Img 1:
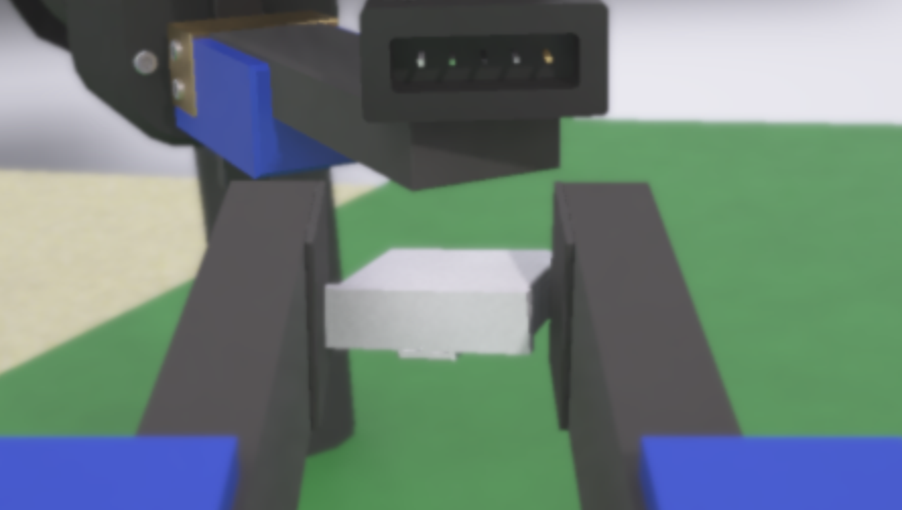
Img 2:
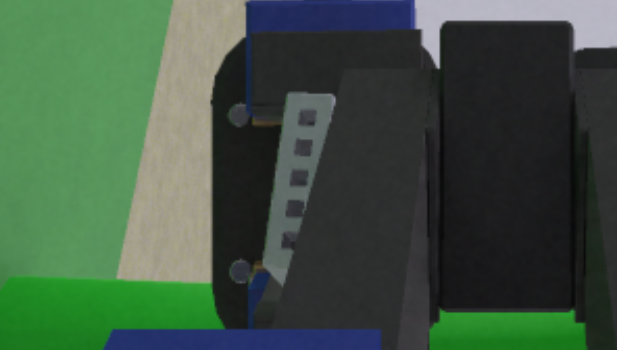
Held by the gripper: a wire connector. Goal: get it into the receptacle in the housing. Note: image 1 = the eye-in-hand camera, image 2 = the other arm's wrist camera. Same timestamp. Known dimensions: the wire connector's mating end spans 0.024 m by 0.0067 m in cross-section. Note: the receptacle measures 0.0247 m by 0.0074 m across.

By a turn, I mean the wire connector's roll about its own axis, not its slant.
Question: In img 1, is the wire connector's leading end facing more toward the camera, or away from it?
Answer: Away
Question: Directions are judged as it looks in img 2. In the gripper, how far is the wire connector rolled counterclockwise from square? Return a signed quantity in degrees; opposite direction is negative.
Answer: -4
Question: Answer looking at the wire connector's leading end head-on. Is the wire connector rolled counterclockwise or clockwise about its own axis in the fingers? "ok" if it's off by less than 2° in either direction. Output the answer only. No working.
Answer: Clockwise
